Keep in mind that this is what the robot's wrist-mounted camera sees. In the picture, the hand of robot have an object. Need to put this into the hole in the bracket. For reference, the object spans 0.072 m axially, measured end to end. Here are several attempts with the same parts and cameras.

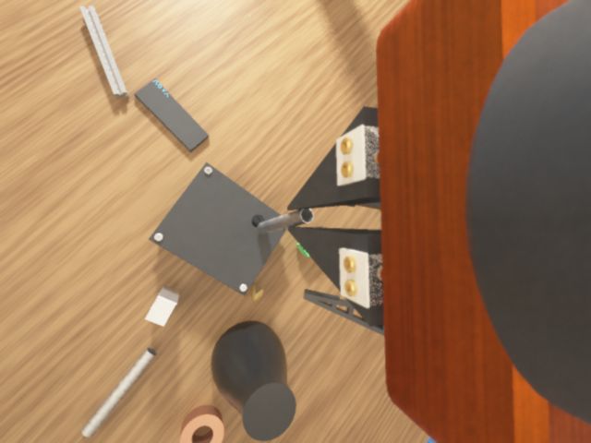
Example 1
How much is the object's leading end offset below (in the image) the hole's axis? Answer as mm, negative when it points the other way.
6

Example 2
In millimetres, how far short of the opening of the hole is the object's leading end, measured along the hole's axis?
Can't tell exactly from nearly end-on: probably 0 to 10 mm. A side view would settle it.

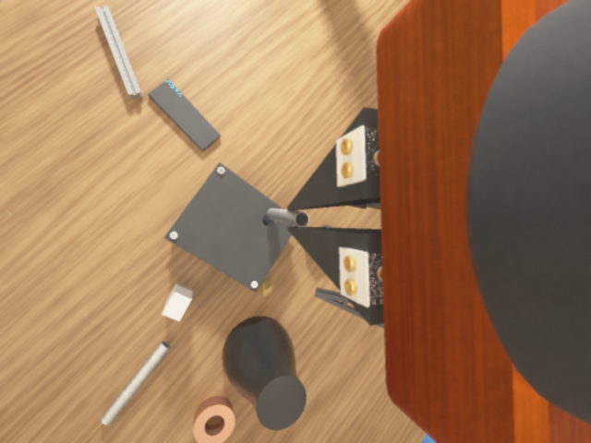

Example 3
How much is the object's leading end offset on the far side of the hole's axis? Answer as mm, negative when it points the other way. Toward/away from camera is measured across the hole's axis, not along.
2

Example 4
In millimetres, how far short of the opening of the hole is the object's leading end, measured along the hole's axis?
Can't tell exactly at this size: probably 0 to 12 mm. A closer look would help.

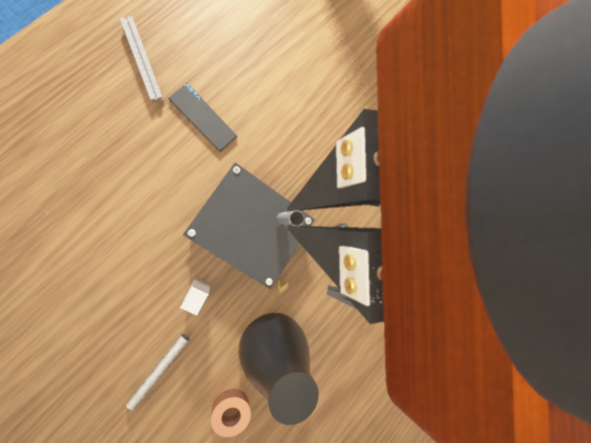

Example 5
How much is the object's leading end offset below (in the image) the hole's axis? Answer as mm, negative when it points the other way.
0

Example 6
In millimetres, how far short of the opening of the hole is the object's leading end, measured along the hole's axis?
Can't tell exactly from nearly end-on: probably 0 to 12 mm. A side view would settle it.

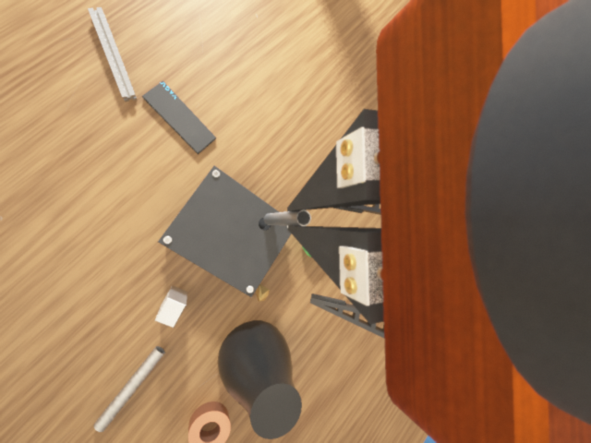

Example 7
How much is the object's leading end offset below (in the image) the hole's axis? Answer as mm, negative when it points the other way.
-4

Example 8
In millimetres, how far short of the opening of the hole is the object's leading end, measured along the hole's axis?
Can't tell exactly from nearly end-on: probably 0 to 10 mm. A side view would settle it.

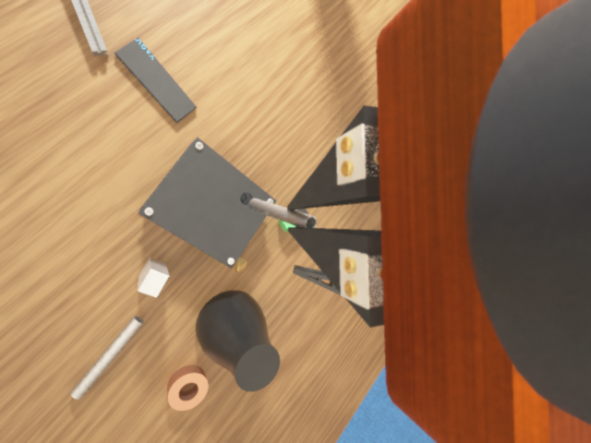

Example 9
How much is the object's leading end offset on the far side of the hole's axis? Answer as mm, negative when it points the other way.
0

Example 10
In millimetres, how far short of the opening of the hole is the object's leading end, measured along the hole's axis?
Can't tell exactly at this size: probably 0 to 26 mm. A closer look would help.

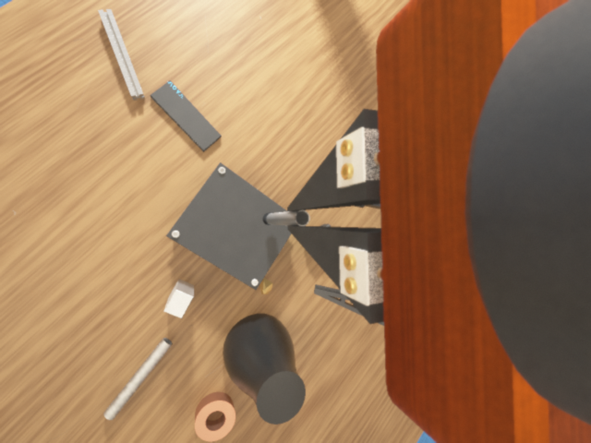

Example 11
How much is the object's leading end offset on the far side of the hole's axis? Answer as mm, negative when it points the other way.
0

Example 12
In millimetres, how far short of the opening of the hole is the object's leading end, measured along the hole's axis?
Can't tell exactly at this size: probably 0 to 16 mm. A closer look would help.

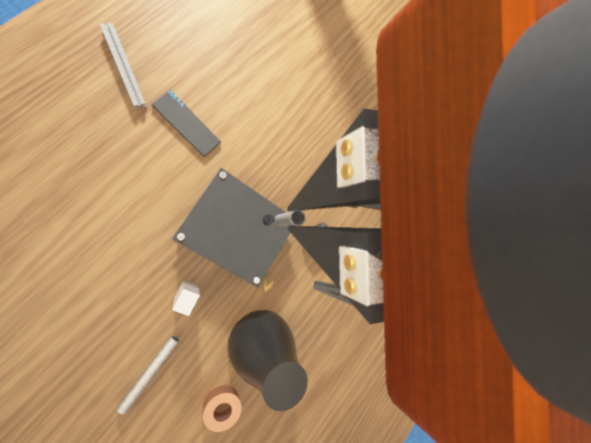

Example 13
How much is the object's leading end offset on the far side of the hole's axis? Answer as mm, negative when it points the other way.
4

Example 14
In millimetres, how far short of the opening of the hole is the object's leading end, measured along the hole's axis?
Can't tell exactly at this size: probably 3 to 31 mm. A closer look would help.
